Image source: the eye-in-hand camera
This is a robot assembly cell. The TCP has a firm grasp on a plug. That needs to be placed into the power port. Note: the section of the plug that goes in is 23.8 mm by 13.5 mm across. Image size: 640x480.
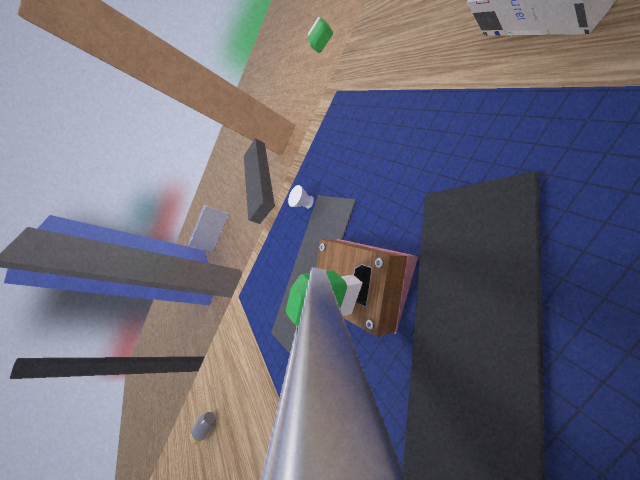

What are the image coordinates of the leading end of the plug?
x=350, y=292

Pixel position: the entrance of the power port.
x=360, y=284

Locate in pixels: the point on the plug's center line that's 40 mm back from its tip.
x=296, y=304

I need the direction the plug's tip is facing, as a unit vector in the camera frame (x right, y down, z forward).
[0.80, -0.04, 0.60]

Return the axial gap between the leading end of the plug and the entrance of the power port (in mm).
3.6 mm

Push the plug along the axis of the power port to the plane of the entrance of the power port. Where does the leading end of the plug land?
x=354, y=292

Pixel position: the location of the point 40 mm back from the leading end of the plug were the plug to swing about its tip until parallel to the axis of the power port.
x=297, y=296

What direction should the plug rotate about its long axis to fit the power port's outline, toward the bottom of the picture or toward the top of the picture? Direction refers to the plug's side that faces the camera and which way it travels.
Up

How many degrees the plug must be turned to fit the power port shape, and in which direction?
18.2° counterclockwise

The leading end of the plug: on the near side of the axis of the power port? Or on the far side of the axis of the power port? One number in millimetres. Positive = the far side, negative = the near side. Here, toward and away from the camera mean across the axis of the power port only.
+6.3

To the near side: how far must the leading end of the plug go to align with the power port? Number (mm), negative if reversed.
+6.3
